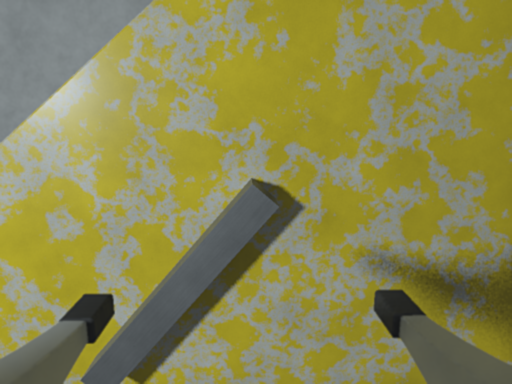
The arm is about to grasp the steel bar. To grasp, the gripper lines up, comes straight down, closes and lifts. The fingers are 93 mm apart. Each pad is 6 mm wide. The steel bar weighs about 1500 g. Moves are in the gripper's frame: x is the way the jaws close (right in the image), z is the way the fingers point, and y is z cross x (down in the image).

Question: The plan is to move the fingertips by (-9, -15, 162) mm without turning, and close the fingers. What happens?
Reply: It slips out as the fingers close.

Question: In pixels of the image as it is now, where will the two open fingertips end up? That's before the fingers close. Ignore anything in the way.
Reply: (176, 184) and (291, 184)

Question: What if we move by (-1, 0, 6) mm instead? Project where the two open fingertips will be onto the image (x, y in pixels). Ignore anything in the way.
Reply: (116, 296) and (364, 293)

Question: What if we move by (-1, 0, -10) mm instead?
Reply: (100, 319) and (381, 315)

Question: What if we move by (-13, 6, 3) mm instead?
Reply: (81, 316) and (334, 312)

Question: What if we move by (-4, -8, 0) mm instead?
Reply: (100, 284) and (362, 280)
